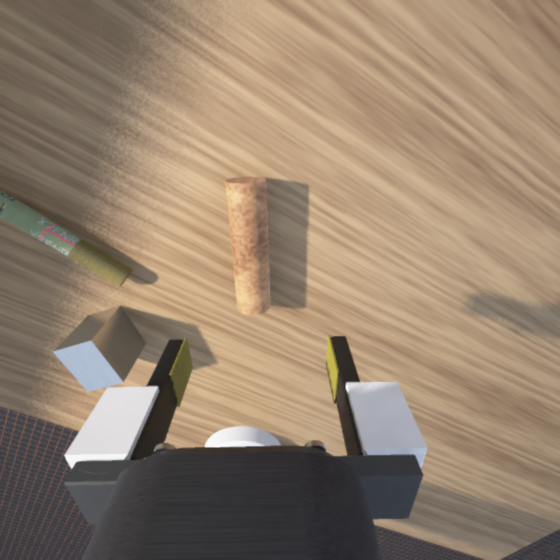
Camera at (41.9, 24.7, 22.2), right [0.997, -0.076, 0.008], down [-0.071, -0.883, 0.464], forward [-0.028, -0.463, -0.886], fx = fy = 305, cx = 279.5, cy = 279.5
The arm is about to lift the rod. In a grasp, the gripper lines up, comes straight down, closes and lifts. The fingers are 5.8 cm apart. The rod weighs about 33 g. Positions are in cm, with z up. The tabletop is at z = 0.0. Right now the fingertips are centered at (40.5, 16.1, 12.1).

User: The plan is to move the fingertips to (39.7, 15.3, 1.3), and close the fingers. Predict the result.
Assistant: It's held firmly, and lifts cleanly.

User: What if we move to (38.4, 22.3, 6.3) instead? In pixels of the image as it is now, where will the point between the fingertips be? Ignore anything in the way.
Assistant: (211, 179)

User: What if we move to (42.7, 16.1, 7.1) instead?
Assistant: (302, 289)
